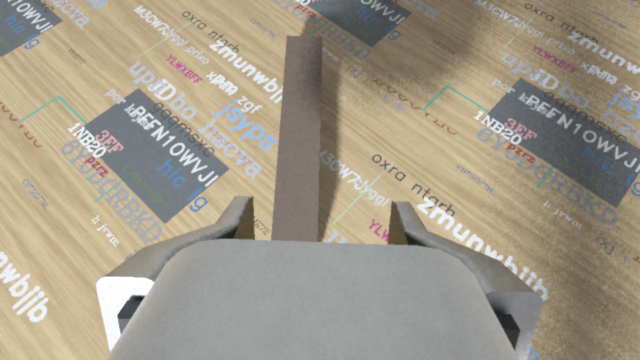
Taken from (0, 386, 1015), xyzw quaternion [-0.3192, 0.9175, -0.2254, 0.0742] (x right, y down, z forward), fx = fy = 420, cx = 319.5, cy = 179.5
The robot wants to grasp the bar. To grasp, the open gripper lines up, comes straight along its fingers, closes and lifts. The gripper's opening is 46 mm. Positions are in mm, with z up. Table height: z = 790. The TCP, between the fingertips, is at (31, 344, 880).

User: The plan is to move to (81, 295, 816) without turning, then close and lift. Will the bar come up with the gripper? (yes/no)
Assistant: yes

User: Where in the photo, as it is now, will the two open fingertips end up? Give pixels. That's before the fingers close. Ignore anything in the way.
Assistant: (262, 149) and (345, 152)

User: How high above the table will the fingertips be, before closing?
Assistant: 26 mm
